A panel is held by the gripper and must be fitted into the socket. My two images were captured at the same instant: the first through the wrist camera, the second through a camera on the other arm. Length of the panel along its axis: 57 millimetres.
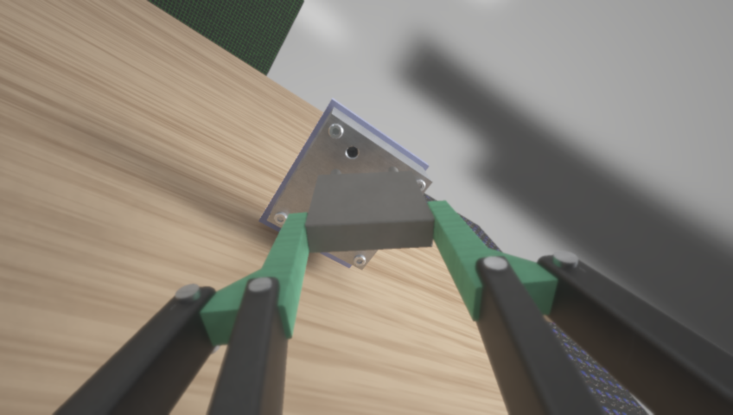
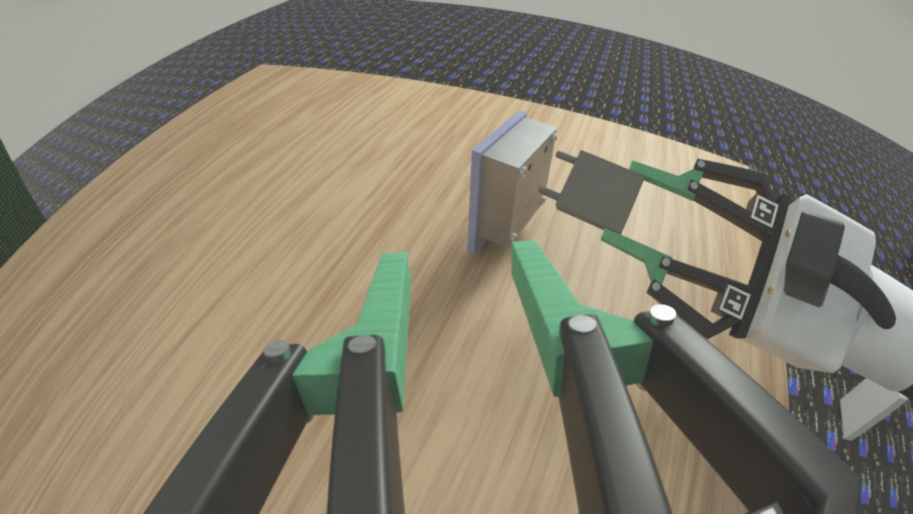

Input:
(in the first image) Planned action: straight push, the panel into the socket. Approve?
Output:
Not yet. Turn the panel 36.2 degrees clockwise, as seen from its back end. Shift the panel 5 mm to the right and 2 mm away from the viewer. Then push it straight in.
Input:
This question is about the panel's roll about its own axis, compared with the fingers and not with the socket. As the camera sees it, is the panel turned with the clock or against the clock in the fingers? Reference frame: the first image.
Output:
with
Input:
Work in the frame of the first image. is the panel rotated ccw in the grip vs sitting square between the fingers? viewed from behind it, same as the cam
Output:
no
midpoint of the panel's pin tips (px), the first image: [364, 172]
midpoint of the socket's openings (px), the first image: [374, 166]
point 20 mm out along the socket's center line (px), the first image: [378, 180]
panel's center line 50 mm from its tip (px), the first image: [369, 225]
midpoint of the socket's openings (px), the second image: [538, 158]
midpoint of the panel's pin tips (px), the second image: [548, 170]
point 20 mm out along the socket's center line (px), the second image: [567, 169]
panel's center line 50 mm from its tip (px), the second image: [622, 202]
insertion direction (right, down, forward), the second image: [-0.84, -0.40, 0.36]
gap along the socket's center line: 10 mm
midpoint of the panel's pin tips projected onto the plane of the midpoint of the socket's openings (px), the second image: [534, 165]
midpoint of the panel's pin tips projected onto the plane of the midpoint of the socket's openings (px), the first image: [363, 166]
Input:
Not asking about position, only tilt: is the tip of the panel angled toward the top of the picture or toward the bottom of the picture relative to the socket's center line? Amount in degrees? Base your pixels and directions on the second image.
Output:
up, 1.4 degrees
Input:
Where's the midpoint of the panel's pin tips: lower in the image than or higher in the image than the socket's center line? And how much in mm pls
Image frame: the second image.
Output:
lower, 5 mm
